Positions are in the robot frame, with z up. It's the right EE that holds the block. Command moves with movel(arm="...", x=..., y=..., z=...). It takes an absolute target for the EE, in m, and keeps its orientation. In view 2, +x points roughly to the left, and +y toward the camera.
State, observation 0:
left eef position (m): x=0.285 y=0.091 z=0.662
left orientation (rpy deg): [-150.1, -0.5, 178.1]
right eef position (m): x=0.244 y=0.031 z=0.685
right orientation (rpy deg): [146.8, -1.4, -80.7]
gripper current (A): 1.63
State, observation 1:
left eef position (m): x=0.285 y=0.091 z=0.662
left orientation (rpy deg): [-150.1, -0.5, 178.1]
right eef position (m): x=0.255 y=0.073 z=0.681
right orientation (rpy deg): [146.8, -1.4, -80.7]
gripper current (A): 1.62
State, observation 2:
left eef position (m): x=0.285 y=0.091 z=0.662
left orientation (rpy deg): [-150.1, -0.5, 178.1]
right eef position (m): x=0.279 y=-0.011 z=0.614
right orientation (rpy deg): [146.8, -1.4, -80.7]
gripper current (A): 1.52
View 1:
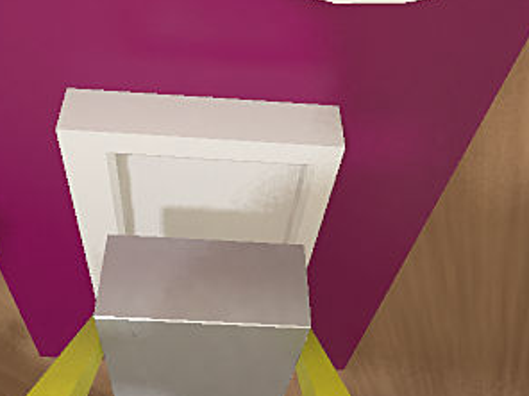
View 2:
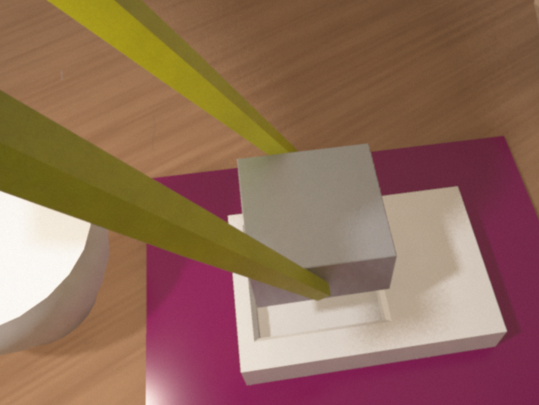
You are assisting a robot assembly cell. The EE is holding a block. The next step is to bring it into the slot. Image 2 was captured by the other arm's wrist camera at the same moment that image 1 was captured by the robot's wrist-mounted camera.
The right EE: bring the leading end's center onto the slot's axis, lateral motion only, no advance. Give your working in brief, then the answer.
Now at x=0.279 y=-0.011 z=0.614
Move by x=0.001 y=0.000 z=0.000
x: 0.279 + 0.001 = 0.280
y: -0.011 + 0.000 = -0.011
z: 0.614 + 0.000 = 0.614
Final answer: movel(arm="right", x=0.280, y=-0.011, z=0.614)
